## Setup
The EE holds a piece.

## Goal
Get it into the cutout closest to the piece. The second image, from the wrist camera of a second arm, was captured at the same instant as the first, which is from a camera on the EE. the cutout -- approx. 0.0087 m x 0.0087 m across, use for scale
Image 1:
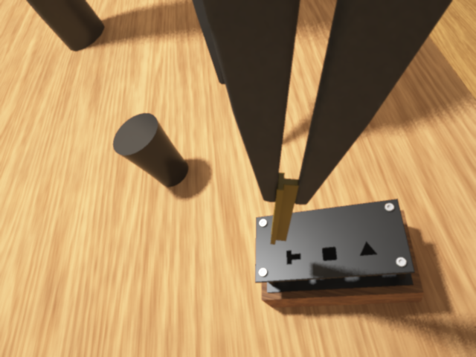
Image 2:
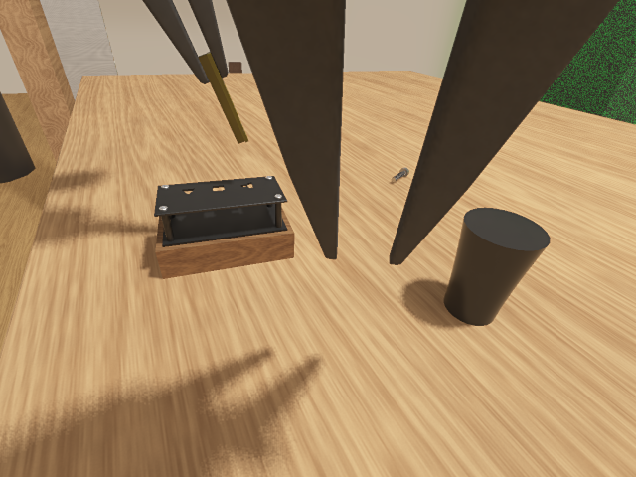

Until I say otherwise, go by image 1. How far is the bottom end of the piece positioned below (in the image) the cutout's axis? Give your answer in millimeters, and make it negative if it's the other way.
1.1

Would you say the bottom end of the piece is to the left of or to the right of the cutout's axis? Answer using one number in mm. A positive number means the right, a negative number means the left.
0.1

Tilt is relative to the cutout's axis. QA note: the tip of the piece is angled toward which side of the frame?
Left

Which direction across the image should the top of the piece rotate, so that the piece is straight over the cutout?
Left
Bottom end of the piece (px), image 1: (278, 238)
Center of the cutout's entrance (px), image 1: (293, 256)
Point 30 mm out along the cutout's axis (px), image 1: (280, 238)
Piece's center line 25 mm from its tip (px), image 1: (282, 217)
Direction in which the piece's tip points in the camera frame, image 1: [0.04, 0.52, 0.85]
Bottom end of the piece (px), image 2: (243, 141)
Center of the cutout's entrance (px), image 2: (246, 185)
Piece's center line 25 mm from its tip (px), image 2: (227, 107)
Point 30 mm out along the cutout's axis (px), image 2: (244, 147)
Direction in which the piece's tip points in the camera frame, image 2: [0.26, 0.73, 0.63]
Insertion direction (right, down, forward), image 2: [-0.06, 0.82, 0.57]
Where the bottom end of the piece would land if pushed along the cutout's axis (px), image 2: (246, 184)
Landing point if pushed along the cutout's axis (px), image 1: (293, 258)

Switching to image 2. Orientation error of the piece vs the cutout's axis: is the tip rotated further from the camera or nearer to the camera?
Further

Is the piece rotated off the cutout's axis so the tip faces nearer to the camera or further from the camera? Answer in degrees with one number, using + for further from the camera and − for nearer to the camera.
2
